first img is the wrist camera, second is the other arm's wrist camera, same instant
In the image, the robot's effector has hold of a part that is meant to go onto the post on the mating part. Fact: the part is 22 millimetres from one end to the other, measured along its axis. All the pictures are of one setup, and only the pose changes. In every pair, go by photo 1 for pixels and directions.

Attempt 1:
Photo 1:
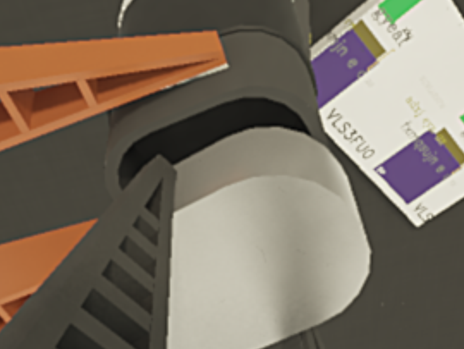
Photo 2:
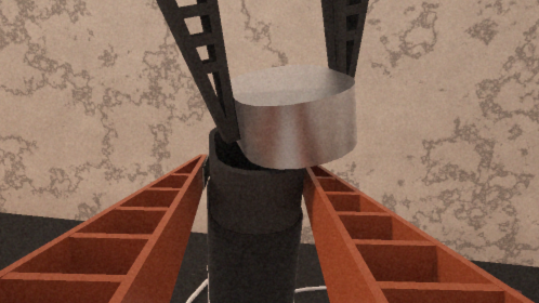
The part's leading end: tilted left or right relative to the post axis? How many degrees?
Right, 3°
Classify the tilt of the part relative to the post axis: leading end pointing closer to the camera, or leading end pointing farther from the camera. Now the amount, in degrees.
Farther, 10°
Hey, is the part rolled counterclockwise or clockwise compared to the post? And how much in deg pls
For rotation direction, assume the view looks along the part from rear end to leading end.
Counterclockwise, 6°
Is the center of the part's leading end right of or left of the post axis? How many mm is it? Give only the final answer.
Right, 3.0 mm
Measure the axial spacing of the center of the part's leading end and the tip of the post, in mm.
4.4 mm

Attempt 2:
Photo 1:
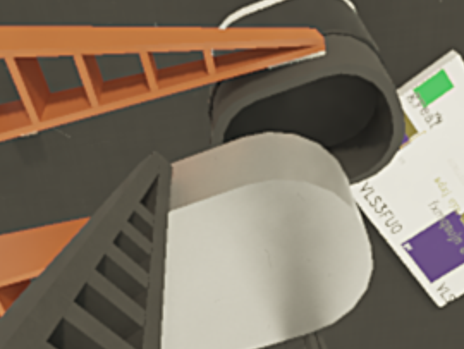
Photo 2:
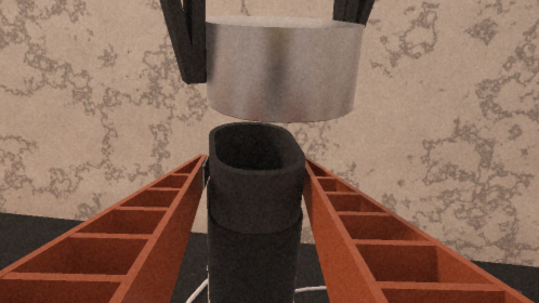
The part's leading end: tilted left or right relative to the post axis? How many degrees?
Left, 1°
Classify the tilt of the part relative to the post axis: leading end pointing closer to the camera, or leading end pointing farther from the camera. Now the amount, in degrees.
Farther, 1°
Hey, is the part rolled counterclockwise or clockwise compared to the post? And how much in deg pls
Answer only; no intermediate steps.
Counterclockwise, 1°
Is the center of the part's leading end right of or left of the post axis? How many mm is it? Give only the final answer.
Left, 21.2 mm
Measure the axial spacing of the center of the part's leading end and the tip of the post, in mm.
26.8 mm

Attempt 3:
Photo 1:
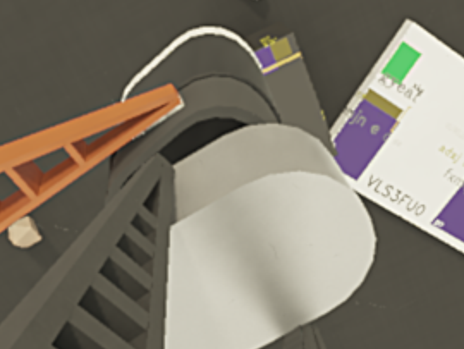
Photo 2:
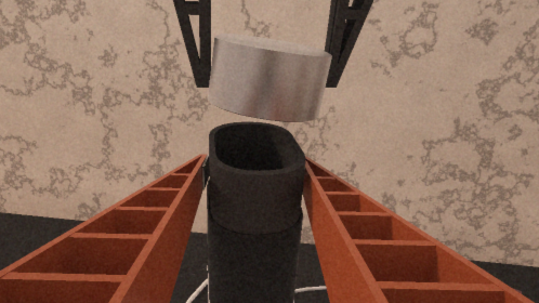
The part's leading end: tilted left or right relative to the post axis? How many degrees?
Left, 6°
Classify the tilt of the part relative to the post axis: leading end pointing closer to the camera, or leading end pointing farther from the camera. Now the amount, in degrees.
Closer, 5°
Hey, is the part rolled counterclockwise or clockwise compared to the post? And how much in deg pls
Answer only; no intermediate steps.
Clockwise, 11°
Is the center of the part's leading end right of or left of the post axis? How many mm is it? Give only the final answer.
Right, 6.9 mm
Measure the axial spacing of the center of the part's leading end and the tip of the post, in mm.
16.9 mm

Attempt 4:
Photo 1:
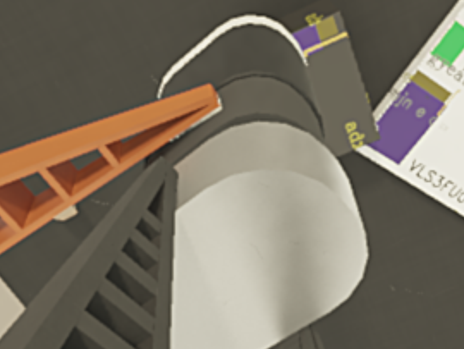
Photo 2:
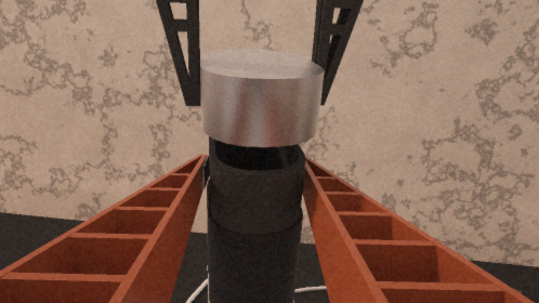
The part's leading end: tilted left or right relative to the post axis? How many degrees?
0°
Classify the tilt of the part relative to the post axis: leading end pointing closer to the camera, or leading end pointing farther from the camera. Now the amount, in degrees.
0°
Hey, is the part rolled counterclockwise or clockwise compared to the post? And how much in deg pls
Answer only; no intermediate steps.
0°
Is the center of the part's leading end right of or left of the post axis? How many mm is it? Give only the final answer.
0.0 mm
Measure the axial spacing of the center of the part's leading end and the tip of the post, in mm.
11.2 mm

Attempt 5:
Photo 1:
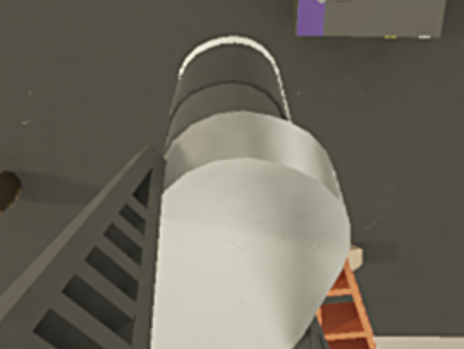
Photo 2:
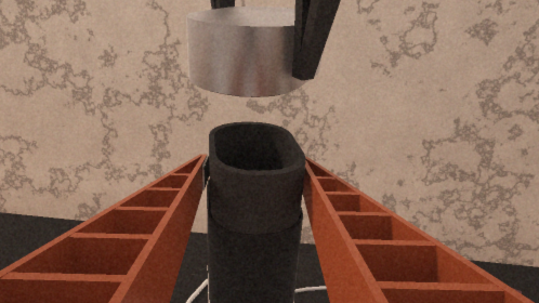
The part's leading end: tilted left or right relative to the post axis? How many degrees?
Left, 1°
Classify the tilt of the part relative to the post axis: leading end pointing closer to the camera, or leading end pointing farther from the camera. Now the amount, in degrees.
Closer, 4°
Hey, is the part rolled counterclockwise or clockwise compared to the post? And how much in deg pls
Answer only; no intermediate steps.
Clockwise, 36°
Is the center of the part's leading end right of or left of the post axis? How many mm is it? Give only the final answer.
Left, 0.7 mm
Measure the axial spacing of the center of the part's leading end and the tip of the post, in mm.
27.1 mm

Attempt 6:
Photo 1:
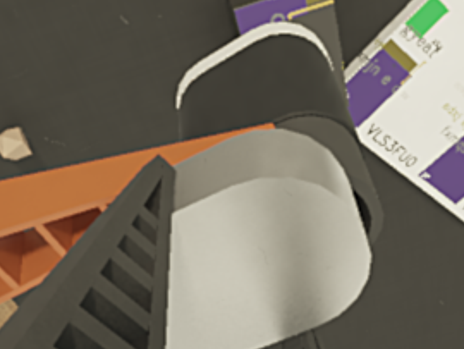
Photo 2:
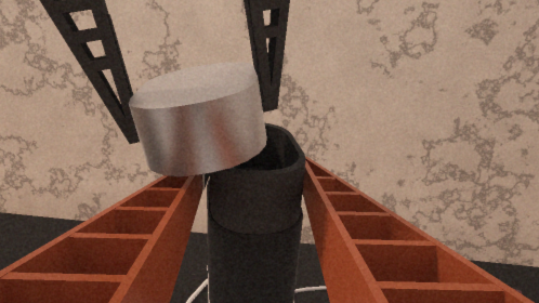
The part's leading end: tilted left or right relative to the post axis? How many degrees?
Right, 3°
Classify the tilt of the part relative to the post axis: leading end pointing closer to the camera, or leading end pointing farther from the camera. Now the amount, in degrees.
Farther, 10°
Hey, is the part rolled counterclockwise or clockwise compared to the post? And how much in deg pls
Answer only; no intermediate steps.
Clockwise, 4°
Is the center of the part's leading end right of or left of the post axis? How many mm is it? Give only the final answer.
Left, 12.3 mm
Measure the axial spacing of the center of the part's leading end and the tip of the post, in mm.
5.5 mm
